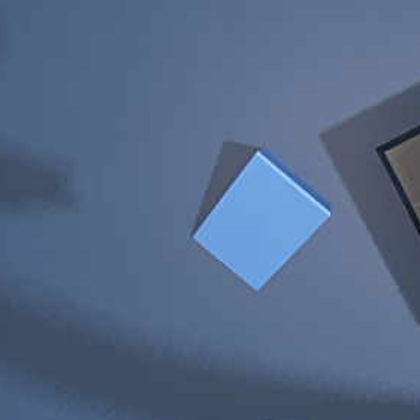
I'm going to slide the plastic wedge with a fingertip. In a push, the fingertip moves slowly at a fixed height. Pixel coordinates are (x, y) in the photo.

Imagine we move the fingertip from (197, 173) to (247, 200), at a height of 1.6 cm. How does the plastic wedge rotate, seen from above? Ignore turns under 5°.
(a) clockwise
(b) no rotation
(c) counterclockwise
b
